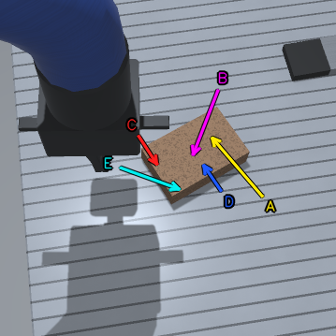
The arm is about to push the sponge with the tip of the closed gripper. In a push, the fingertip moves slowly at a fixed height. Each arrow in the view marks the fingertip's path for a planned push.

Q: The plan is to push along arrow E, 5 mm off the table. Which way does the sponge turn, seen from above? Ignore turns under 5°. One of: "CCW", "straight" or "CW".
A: CCW
